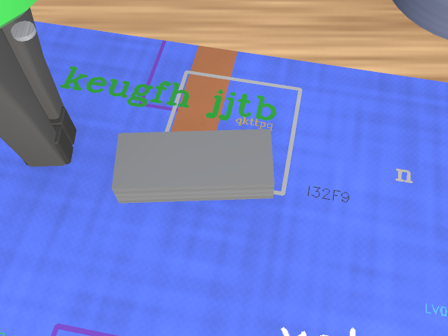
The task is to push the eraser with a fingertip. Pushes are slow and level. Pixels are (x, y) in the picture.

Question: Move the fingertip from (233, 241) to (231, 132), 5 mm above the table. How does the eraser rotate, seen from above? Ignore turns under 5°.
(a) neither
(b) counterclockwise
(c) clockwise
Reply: b

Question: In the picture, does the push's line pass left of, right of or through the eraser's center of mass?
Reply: Right of it
